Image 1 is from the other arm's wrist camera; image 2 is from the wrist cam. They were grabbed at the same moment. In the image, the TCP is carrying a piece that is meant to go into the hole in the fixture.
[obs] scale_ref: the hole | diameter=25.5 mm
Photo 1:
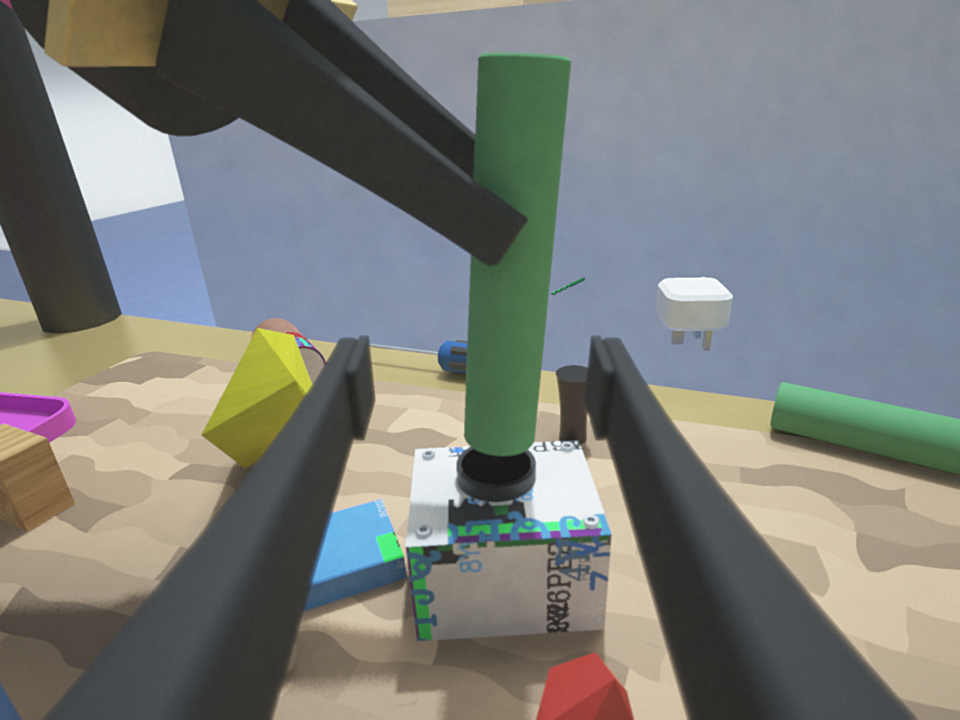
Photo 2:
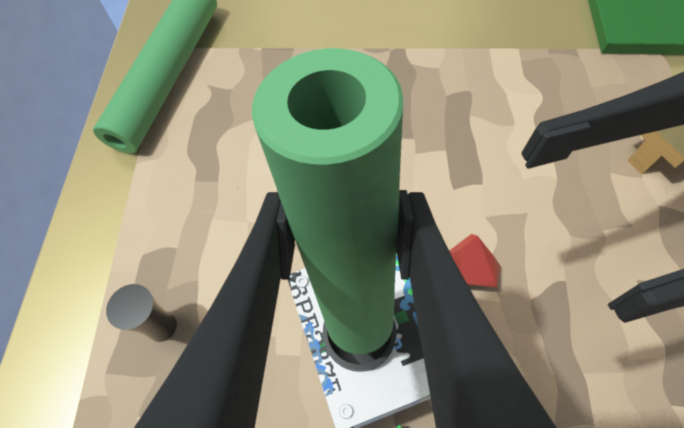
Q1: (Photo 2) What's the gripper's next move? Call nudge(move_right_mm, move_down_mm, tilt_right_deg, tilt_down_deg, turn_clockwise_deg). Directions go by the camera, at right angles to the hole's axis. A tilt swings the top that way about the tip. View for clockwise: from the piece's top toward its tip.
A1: nudge(-0.1, 1.5, 3, 4, 0)
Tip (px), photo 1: (499, 435)
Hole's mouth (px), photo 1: (496, 462)
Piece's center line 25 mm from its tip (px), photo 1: (503, 371)
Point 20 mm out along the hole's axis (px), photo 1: (494, 415)
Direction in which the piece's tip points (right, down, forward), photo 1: [-0.04, 0.91, 0.40]
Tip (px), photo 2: (359, 320)
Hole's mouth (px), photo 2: (359, 330)
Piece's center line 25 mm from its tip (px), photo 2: (356, 296)
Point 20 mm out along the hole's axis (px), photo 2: (359, 318)
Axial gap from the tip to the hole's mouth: 11.7 mm
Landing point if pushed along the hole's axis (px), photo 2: (359, 327)
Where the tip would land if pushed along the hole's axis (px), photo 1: (500, 463)
